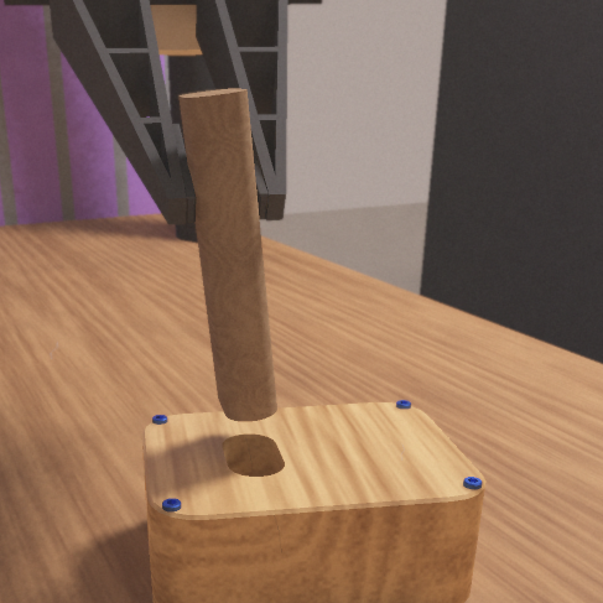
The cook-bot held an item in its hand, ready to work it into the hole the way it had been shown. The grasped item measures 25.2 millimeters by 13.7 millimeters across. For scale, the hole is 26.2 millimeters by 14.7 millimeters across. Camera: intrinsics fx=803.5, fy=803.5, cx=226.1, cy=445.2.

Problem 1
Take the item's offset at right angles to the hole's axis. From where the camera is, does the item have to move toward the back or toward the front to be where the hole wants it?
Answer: front

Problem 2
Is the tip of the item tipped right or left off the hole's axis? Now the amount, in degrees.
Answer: 6° right

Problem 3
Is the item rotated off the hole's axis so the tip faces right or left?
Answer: right

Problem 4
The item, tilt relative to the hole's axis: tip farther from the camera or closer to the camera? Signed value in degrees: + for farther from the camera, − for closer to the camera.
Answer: +1

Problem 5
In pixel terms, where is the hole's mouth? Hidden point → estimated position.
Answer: [252, 454]

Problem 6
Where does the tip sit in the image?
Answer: [246, 402]

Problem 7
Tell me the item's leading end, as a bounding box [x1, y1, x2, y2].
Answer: [218, 384, 277, 421]

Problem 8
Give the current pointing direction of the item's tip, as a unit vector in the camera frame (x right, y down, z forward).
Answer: [0.11, 0.89, 0.44]

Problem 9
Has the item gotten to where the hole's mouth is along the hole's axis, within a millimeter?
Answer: no

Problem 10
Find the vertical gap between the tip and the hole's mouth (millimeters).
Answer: 12.1

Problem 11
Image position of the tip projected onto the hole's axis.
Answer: [252, 411]

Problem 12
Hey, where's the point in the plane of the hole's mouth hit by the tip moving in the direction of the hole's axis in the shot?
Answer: [246, 443]

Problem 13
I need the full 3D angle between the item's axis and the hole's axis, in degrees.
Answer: 6
